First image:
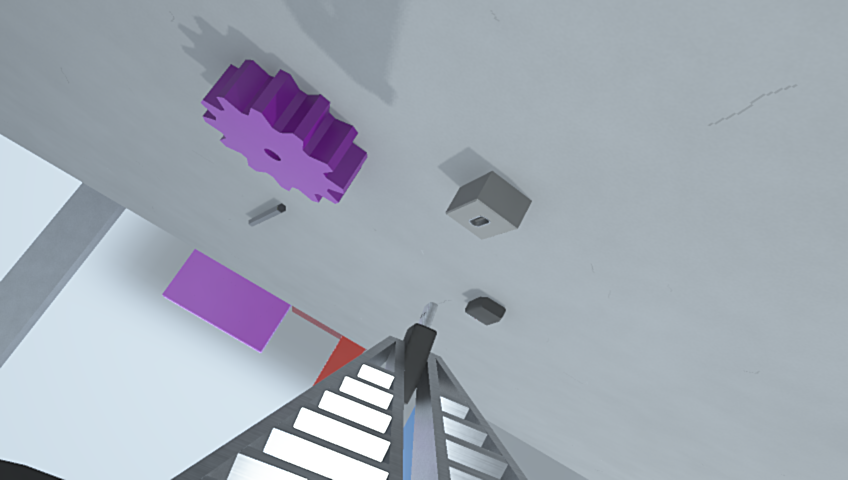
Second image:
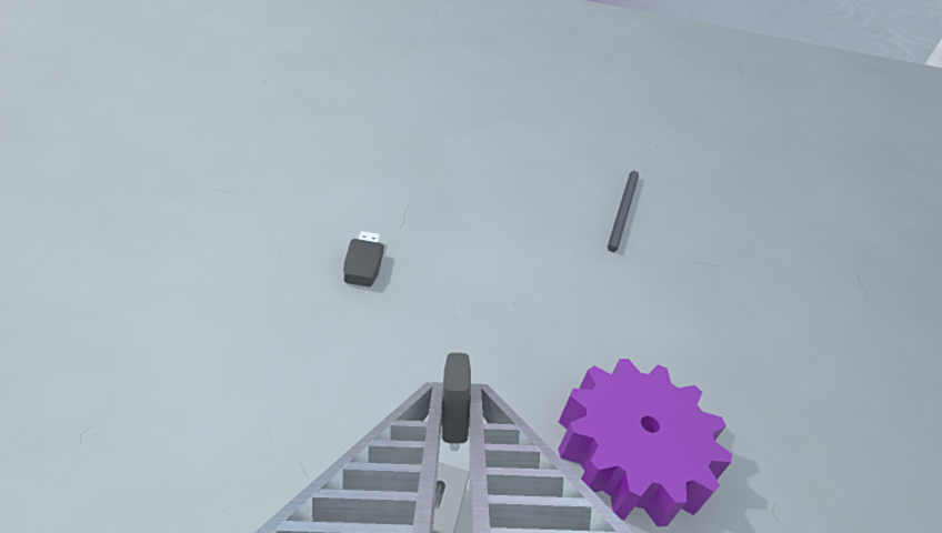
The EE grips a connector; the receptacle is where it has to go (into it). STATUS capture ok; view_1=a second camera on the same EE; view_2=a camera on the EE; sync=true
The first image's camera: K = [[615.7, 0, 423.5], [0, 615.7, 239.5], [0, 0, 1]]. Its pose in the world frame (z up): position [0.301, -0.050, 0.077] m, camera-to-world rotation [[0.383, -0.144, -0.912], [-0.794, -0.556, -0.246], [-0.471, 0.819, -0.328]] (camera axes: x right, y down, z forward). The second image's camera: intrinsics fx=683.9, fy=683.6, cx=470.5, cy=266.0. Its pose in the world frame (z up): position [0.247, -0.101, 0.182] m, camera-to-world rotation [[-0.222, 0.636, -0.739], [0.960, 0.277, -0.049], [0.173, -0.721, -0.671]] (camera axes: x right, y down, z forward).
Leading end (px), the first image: [431, 305]
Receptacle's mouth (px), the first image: [479, 221]
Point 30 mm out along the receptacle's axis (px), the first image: [428, 313]
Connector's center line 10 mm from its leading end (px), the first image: [418, 340]
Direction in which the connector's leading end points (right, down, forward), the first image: [0.35, -0.88, 0.33]
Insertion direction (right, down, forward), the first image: [0.47, -0.82, 0.33]
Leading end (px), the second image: [454, 437]
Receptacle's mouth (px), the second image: [437, 494]
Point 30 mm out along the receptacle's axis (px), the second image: [454, 433]
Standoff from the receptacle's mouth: 27.5 mm
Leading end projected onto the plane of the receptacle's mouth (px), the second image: [439, 492]
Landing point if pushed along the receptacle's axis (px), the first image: [477, 221]
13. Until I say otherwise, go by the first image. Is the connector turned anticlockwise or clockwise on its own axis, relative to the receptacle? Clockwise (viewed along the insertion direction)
Anticlockwise
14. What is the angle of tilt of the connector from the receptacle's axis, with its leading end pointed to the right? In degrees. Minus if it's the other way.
-8
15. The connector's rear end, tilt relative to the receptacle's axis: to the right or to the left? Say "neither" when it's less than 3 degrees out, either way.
Right
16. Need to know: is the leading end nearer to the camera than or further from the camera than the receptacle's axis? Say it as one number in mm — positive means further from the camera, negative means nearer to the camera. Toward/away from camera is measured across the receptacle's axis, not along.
0.6
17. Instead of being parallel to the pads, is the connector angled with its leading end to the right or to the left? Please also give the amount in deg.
0 degrees
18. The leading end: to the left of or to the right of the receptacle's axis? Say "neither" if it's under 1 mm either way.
neither
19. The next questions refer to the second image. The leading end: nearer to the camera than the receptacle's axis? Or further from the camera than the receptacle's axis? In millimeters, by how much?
0.7 mm further
